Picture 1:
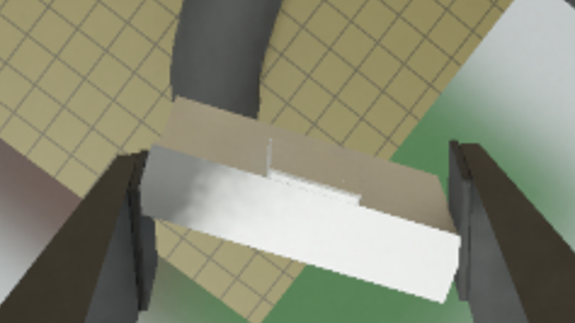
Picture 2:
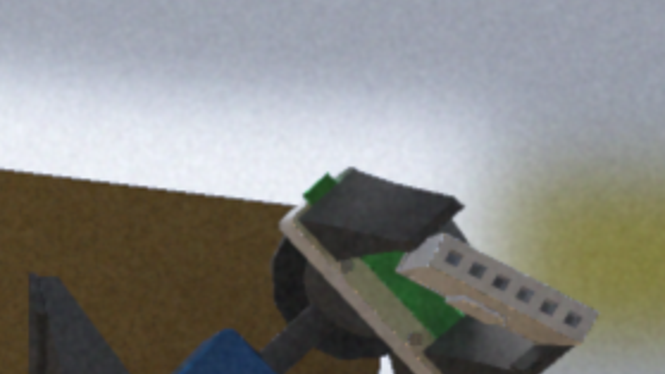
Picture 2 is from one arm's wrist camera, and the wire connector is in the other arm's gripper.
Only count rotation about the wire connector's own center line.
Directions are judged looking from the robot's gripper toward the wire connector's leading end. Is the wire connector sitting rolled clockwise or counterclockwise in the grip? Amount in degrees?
Clockwise, 19 deg

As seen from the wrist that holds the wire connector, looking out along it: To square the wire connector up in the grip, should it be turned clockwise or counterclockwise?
Counterclockwise

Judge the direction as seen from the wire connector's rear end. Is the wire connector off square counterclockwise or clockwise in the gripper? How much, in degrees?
Clockwise, 19 deg

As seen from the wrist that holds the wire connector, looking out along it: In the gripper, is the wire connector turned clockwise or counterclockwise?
Clockwise
